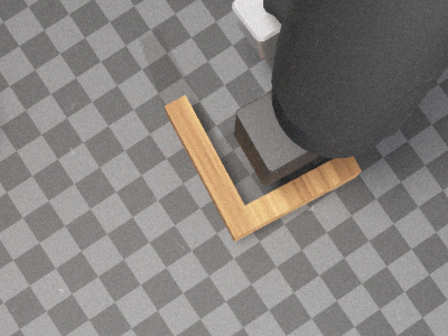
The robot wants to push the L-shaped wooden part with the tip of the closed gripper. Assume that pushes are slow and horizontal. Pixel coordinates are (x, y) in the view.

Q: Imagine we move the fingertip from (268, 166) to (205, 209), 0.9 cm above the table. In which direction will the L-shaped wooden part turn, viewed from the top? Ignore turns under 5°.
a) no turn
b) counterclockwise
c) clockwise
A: a
